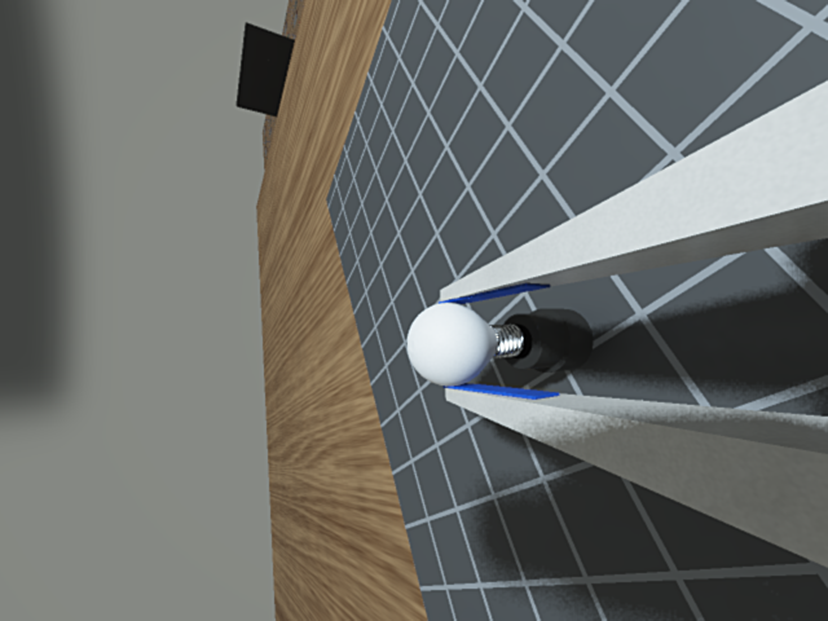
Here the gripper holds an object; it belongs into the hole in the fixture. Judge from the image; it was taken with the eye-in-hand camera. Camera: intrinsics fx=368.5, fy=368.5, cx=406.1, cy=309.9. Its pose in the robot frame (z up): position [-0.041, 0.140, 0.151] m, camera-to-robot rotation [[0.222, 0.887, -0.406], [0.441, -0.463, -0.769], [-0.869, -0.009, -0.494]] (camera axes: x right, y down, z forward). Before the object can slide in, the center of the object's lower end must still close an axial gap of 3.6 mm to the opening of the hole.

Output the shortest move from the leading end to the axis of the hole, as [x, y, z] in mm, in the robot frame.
[0.4, -0.7, 0.0]
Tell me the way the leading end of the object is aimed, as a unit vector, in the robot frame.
[0.01, 0.06, -1.00]
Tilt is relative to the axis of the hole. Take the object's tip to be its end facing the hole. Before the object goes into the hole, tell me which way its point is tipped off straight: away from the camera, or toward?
Toward
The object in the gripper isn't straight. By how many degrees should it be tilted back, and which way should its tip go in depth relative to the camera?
3.4°, tip away from the camera
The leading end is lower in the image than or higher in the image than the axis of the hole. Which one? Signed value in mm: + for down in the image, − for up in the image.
-0.6
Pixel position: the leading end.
(512, 340)
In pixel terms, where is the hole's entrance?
(518, 341)
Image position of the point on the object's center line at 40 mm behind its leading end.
(416, 346)
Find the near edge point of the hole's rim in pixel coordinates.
(532, 340)
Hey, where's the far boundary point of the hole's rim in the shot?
(506, 342)
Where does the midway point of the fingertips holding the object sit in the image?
(451, 343)
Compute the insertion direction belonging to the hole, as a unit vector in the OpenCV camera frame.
[0.87, 0.01, 0.49]
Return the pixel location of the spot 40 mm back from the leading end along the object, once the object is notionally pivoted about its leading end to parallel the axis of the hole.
(419, 344)
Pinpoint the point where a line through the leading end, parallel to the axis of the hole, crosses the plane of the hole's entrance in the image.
(519, 339)
